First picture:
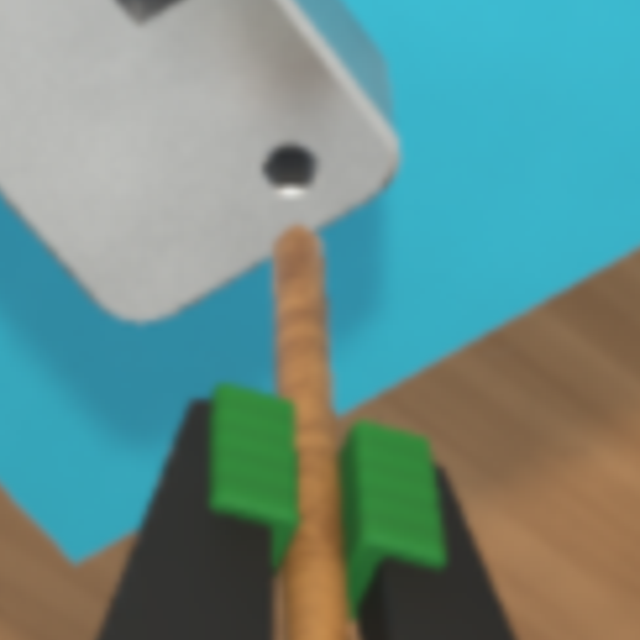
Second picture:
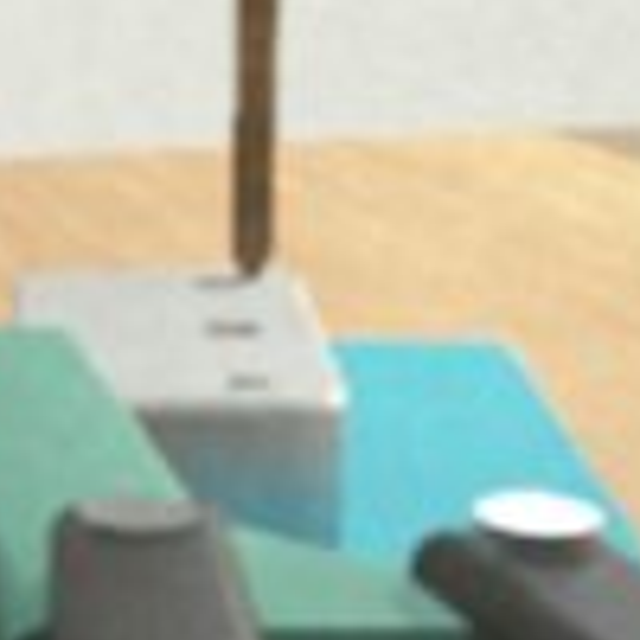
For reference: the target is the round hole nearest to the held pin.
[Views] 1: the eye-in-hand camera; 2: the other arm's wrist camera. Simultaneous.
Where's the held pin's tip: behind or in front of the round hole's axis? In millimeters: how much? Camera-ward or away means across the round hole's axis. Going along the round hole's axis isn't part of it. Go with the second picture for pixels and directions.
0.2 mm in front
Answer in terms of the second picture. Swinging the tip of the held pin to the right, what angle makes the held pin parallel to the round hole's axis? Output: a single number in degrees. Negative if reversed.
0.1
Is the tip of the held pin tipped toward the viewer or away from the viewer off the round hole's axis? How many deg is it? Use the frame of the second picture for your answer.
0.4 deg toward
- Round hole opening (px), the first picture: (290, 169)
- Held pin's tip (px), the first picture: (297, 233)
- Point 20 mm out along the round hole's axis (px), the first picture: (295, 285)
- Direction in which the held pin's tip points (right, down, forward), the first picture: [-0.04, -0.41, 0.91]
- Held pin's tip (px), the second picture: (250, 279)
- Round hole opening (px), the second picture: (245, 382)
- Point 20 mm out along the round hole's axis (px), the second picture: (249, 199)
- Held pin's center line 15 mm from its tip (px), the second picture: (254, 138)
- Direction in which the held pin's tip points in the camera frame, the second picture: [0.03, 0.95, 0.31]
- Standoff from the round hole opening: 11.5 mm
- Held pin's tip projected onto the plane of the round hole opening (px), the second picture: (247, 382)
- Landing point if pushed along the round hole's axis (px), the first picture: (293, 169)
